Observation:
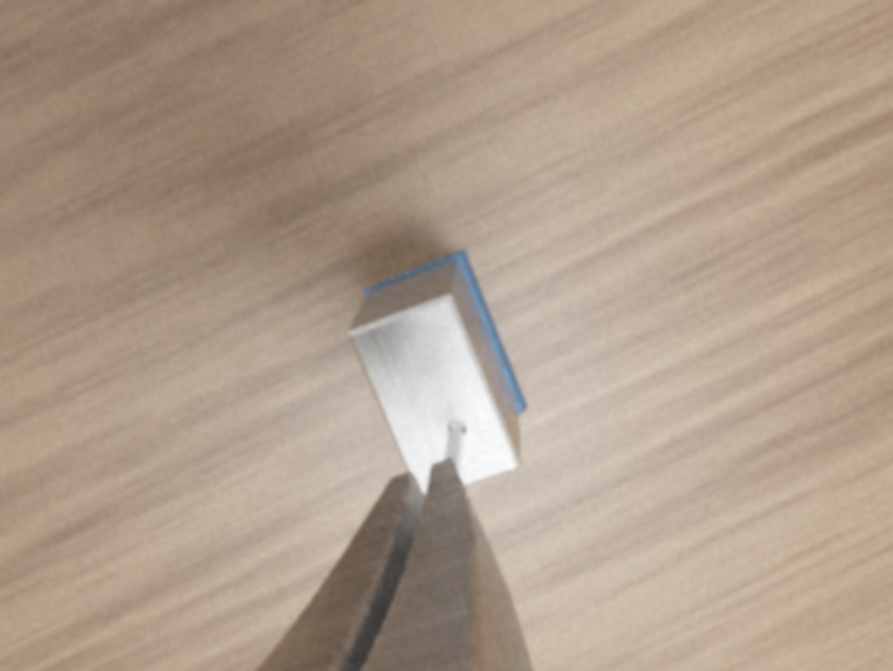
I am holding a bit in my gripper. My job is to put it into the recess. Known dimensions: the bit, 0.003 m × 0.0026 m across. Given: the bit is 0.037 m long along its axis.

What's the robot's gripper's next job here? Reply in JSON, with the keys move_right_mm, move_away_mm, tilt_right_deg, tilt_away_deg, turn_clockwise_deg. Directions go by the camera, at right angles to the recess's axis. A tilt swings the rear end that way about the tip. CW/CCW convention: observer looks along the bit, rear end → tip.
{"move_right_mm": 0.1, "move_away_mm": 0.0, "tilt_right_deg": 0, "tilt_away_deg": 0, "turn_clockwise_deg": 0}
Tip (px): (455, 435)
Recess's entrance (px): (457, 429)
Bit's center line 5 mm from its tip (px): (454, 446)
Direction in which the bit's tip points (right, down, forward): [0.05, -0.25, 0.97]
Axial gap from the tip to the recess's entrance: 2 mm
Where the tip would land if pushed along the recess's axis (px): (456, 429)
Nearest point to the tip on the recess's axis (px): (456, 435)
